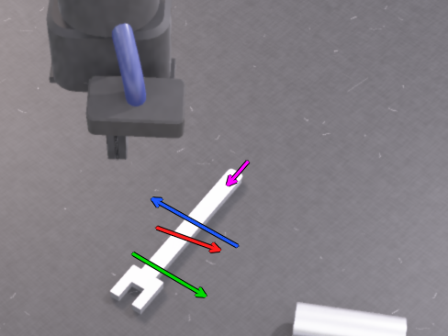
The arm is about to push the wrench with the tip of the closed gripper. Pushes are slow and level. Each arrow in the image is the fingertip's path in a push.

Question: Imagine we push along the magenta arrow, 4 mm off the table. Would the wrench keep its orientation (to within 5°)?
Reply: Yes.
